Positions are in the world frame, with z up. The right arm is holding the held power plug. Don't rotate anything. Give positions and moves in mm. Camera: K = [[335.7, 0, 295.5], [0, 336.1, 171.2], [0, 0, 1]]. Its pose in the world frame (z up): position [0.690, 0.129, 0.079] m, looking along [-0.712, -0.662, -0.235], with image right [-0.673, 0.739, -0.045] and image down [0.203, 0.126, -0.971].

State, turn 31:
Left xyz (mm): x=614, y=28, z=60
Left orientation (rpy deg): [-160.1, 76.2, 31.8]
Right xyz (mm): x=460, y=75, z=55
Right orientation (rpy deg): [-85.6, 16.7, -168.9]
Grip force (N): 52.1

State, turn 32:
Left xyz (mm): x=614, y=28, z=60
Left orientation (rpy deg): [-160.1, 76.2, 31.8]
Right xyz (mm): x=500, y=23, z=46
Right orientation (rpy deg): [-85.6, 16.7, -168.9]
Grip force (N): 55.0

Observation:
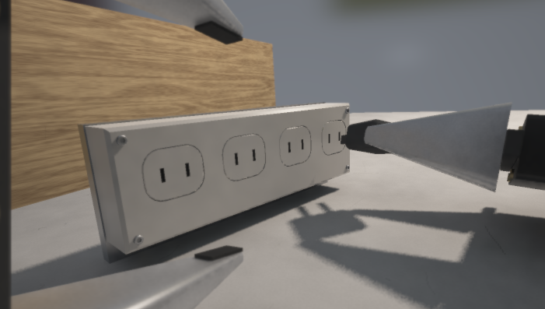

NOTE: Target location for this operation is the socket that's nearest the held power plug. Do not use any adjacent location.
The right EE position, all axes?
x=500, y=23, z=46
